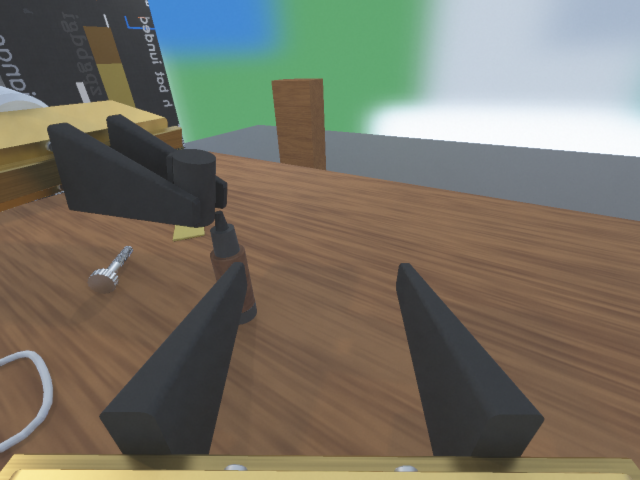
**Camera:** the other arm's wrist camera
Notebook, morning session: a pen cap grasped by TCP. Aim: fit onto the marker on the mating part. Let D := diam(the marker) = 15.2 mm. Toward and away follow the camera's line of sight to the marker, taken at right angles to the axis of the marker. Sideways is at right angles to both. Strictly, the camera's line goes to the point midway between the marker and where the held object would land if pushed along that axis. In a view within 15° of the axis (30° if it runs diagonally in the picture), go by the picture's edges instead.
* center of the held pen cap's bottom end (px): x=195, y=218
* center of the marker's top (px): x=218, y=212
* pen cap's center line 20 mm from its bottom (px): x=195, y=183
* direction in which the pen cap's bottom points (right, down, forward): [-0.20, 0.82, 0.54]
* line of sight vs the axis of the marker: 67°
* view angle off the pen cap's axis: 59°
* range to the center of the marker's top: 18.6 cm
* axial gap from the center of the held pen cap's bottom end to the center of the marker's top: 2.5 mm
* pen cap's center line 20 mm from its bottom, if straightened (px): x=186, y=182
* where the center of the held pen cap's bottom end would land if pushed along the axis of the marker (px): x=197, y=222
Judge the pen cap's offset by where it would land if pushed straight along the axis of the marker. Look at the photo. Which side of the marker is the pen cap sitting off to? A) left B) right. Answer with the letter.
A
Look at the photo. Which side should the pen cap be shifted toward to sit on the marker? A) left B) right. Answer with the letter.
B
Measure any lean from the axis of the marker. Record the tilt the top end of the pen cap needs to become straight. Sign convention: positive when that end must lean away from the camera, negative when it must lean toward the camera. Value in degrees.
9°
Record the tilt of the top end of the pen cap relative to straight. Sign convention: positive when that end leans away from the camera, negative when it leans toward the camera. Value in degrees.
-9°
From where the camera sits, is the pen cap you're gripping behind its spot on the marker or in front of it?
In front
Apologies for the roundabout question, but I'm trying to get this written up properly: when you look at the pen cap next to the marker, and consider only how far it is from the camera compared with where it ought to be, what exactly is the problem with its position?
It's too close to the camera
